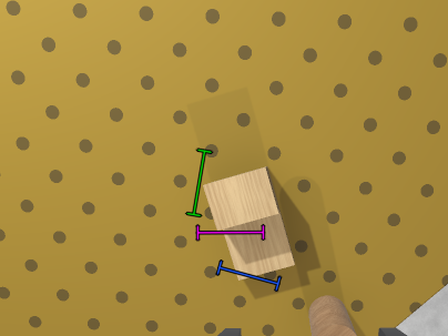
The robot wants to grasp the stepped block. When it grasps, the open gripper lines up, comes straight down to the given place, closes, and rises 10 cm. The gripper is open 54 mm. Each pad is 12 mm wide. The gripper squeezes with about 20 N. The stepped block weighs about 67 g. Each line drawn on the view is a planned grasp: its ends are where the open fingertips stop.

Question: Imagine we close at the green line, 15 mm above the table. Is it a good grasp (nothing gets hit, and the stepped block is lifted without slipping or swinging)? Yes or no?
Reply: No
